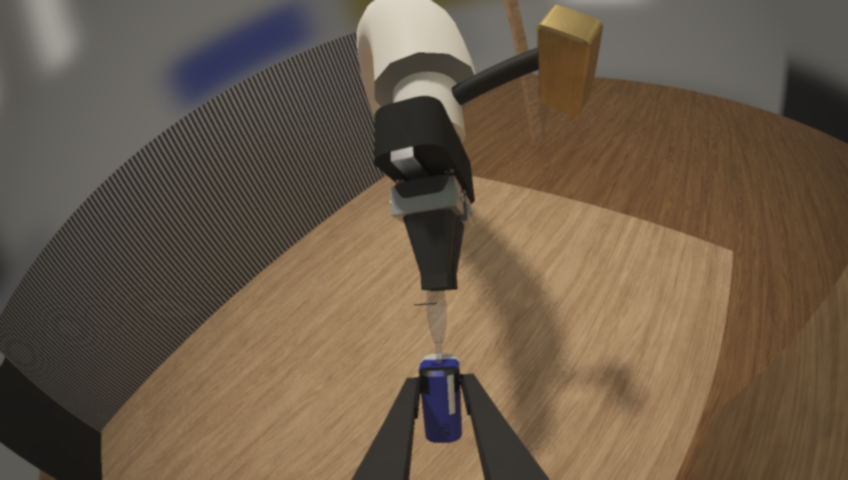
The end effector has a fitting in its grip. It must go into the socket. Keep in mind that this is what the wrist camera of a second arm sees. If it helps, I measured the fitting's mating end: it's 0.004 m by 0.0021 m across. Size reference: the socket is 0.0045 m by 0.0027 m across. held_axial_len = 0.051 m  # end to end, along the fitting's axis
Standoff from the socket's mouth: 0.5 mm
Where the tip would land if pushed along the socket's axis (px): [439, 364]
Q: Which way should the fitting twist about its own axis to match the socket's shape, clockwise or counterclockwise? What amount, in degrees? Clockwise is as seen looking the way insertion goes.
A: Hard to tell from this view: somewhere between 20.0° clockwise and 46.0° counterclockwise. A closer look or another angle would help.
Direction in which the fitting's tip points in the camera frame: [0.06, 0.98, -0.20]
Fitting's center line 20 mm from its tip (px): [437, 328]
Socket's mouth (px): [435, 364]
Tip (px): [439, 363]
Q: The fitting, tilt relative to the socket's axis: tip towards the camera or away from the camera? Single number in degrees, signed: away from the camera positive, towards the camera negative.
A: -16.0
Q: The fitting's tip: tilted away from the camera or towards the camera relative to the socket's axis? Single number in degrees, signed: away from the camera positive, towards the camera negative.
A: -16.0
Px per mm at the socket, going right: 1.8
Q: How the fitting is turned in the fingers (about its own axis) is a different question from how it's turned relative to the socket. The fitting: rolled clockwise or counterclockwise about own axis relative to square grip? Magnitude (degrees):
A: Can't tell exactly from this view: probably between 44.0° clockwise and 21.0° counterclockwise. A closer look or another angle would help.
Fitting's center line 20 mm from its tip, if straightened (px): [437, 330]
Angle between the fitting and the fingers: 0.0°
